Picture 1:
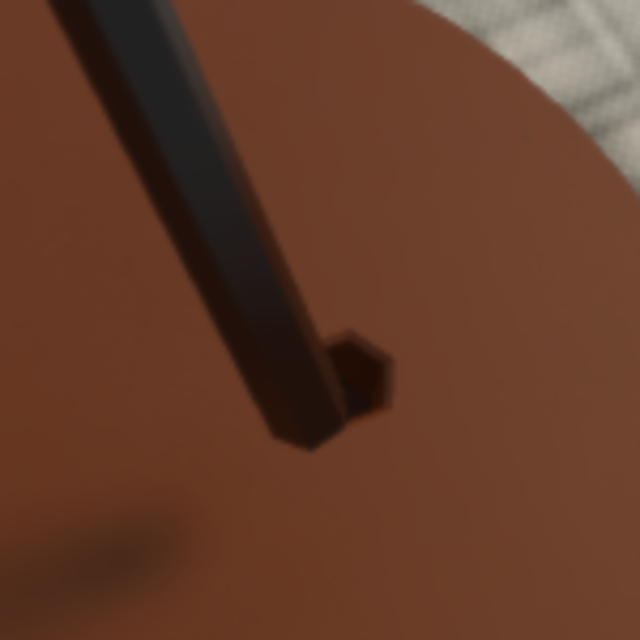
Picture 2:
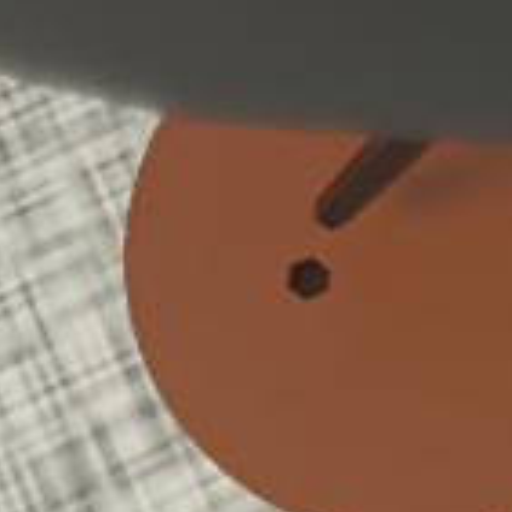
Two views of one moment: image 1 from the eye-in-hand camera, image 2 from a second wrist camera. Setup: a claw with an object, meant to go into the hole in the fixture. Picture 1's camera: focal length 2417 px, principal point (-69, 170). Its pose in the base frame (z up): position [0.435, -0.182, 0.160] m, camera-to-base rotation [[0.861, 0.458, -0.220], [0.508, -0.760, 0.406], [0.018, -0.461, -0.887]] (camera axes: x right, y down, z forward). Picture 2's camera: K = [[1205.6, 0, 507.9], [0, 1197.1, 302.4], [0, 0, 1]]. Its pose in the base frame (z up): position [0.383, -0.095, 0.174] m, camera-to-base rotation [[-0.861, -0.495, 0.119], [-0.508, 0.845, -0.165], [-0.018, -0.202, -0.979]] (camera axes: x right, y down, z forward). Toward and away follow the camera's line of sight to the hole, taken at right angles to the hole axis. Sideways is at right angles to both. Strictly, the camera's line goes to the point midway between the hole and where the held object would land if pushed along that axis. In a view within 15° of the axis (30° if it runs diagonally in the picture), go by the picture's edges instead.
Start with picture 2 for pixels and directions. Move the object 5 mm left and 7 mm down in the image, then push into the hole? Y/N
No. Swing the object's rear end 20° left and 4° up in the image, pivoting on its tip. Turn it 8° clockwise, as seen from its rear end. Then make that move, and slide it straight in.
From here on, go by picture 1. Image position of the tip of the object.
(308, 415)
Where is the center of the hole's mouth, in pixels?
(346, 378)
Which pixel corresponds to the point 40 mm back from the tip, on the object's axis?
(149, 83)
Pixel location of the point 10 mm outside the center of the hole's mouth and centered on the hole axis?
(373, 318)
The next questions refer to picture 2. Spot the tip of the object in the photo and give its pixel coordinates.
(331, 212)
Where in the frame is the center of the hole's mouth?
(309, 276)
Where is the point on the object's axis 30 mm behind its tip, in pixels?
(381, 160)
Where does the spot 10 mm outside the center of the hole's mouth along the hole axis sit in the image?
(295, 259)
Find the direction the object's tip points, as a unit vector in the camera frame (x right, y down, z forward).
[-0.32, 0.12, 0.94]
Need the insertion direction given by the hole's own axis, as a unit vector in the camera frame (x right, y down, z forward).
[0.02, 0.20, 0.98]
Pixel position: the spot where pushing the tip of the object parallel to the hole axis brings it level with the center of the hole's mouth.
(342, 231)
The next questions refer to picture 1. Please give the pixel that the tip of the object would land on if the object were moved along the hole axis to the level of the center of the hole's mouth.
(285, 470)
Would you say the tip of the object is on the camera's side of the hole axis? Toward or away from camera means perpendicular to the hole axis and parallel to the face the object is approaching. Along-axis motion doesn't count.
Yes
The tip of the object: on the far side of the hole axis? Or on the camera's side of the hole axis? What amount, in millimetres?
Camera's side, 8 mm
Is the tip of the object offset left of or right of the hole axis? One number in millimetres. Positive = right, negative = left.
-1
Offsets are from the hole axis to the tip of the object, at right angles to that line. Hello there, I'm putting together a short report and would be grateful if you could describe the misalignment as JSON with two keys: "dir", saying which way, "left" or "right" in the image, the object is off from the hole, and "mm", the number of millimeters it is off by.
{"dir": "left", "mm": 1}
